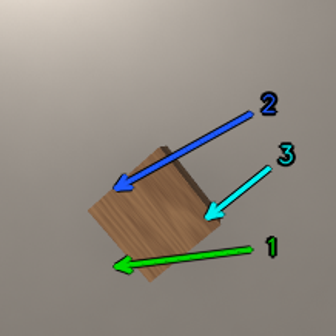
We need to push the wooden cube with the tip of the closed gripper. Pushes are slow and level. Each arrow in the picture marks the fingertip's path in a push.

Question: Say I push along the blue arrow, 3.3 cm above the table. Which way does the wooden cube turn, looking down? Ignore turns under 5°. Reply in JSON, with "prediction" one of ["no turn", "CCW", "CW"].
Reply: {"prediction": "CCW"}
